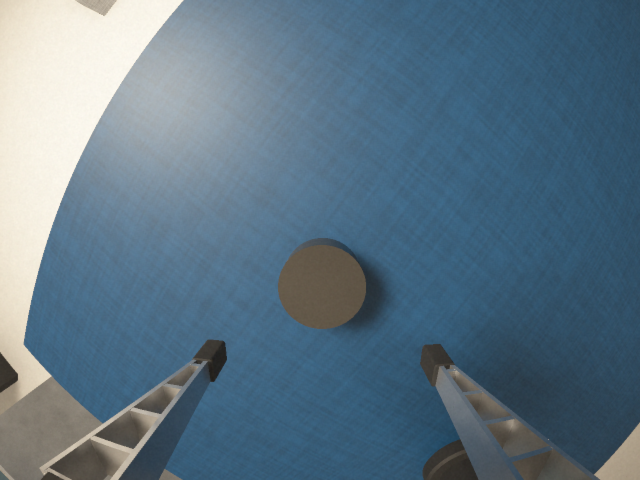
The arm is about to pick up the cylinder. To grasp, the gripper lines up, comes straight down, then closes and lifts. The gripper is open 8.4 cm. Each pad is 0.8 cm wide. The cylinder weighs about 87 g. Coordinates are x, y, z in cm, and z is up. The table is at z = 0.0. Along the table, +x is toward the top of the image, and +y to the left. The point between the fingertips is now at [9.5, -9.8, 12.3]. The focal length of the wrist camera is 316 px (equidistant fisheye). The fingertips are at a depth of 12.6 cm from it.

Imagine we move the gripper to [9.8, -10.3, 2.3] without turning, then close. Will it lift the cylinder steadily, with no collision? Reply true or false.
true
